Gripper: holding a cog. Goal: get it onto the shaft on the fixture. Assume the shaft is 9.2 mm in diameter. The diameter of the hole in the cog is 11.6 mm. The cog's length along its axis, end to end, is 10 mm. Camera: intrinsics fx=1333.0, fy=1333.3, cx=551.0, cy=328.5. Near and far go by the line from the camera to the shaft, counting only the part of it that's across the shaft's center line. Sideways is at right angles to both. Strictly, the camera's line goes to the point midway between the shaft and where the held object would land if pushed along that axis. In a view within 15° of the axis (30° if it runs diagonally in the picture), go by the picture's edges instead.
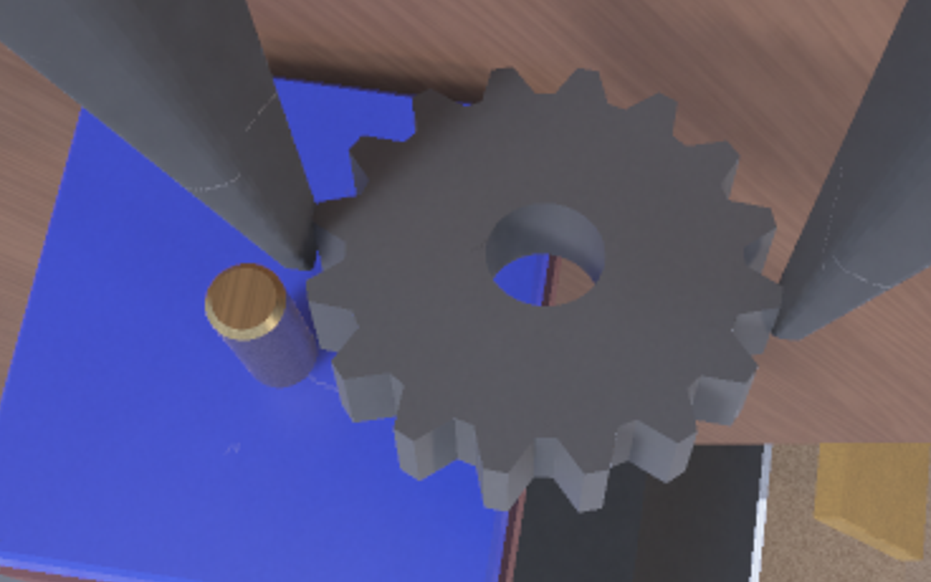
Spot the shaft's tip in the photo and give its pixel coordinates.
(243, 298)

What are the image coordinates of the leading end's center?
(542, 302)

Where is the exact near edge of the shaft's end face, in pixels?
(253, 327)

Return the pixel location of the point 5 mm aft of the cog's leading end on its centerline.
(544, 277)

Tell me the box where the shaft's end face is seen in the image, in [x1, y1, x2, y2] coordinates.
[211, 268, 276, 329]

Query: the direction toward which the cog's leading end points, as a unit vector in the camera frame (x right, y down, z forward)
[-0.03, 0.47, 0.88]

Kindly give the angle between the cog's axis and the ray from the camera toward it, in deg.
29 degrees

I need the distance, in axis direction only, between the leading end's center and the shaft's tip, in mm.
12.0 mm

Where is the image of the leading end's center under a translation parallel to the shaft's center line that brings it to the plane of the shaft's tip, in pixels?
(542, 335)

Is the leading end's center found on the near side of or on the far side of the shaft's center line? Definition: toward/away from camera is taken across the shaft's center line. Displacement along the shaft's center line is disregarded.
near side

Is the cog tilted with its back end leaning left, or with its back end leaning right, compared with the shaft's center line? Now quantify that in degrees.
right, 5 degrees

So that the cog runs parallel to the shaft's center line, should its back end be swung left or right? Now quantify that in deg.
left, 5 degrees

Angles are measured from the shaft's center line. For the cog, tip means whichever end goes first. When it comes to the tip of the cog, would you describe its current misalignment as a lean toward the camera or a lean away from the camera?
Toward
